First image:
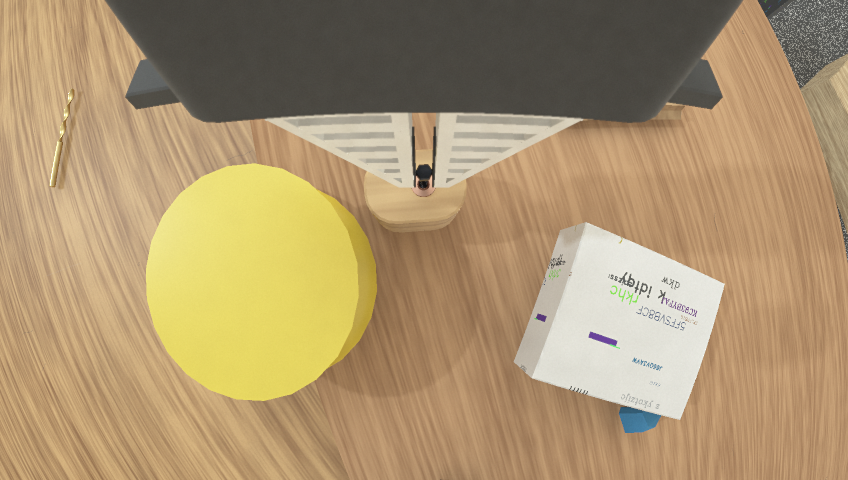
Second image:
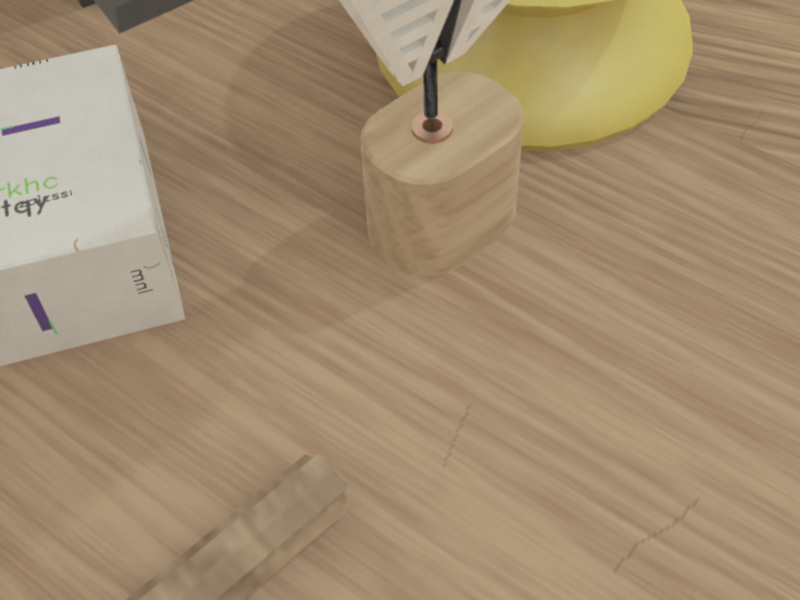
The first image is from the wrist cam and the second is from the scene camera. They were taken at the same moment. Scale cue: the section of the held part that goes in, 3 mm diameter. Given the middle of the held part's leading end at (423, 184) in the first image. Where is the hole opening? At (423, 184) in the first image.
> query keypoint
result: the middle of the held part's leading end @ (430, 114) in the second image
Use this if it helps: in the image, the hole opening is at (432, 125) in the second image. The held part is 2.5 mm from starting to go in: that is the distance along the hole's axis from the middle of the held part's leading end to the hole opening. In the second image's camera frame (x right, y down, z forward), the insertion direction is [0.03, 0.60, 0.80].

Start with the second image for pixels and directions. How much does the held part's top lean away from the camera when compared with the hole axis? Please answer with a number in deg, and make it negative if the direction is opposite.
0

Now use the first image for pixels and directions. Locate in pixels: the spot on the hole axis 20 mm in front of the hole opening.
(424, 170)

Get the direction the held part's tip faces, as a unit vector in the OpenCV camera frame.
[-0.02, 0.08, 1.00]

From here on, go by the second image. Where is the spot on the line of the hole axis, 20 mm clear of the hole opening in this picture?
(431, 49)

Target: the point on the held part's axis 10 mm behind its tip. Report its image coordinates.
(430, 77)

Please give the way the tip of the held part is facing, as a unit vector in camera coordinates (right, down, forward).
[0.03, 0.60, 0.80]

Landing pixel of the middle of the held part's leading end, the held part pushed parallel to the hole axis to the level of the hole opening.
(431, 123)

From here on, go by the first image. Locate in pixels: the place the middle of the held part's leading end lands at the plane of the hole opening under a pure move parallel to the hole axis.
(423, 185)
